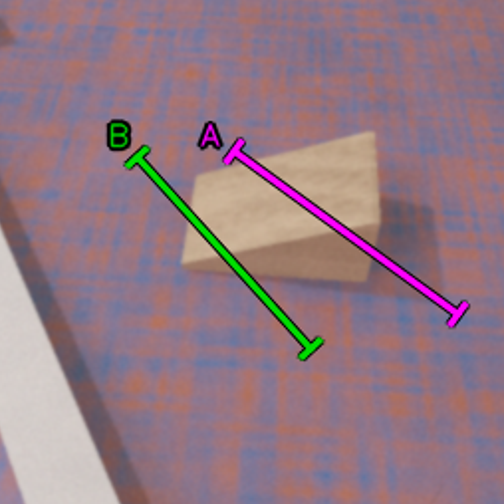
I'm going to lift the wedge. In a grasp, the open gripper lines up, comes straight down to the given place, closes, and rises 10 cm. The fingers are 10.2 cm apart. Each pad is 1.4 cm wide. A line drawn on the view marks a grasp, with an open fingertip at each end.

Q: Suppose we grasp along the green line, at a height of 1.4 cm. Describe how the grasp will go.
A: The fingers miss it, and close on air.
